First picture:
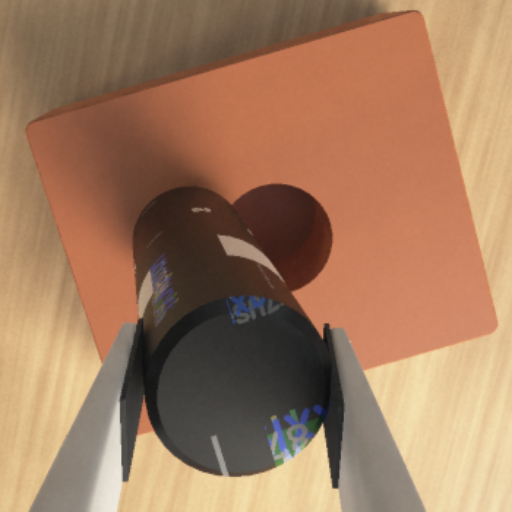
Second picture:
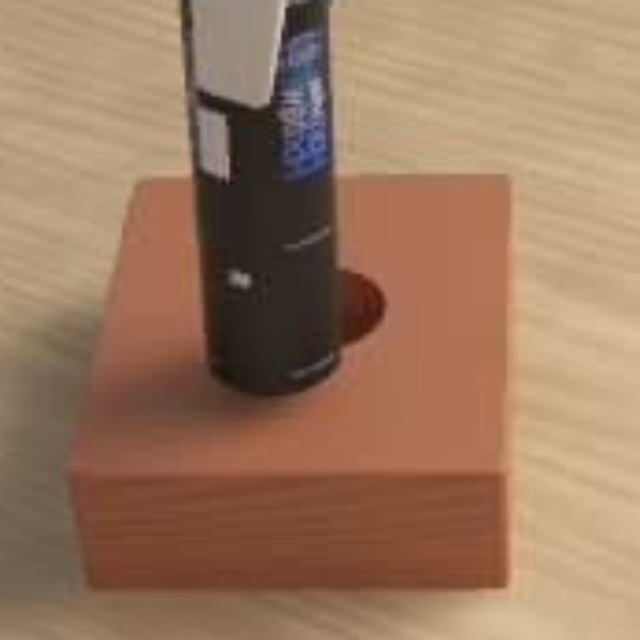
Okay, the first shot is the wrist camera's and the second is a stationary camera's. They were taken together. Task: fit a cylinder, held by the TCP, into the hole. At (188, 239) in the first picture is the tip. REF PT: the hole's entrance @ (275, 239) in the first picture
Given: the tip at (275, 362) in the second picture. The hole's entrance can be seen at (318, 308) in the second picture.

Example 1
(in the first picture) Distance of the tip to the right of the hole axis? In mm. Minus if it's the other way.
-22
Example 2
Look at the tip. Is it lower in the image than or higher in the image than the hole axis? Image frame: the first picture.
higher
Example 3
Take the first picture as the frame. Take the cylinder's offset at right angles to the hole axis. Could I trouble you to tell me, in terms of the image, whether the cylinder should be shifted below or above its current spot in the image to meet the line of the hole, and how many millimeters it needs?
Below, 1 mm
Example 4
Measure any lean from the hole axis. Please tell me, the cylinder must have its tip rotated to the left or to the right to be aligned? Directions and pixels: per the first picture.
To the right.
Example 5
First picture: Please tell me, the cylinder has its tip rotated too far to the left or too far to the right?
Too far to the left.
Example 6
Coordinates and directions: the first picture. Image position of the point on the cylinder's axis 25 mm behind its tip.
(198, 268)
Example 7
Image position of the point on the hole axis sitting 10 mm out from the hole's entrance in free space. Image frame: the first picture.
(280, 250)
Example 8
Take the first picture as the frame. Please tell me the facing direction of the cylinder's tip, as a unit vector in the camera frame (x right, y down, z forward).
[-0.13, -0.15, 0.98]
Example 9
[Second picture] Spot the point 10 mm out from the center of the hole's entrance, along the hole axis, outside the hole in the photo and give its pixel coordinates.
(314, 270)
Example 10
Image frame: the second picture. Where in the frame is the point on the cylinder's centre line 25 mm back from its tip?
(269, 258)
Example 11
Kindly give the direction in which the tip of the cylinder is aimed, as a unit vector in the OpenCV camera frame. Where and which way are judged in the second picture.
[0.00, 0.85, 0.52]
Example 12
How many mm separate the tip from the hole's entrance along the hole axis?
3 mm
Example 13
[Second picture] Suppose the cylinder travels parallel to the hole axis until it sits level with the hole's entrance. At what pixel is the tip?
(276, 371)
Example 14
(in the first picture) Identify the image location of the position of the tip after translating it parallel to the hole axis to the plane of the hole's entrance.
(188, 237)
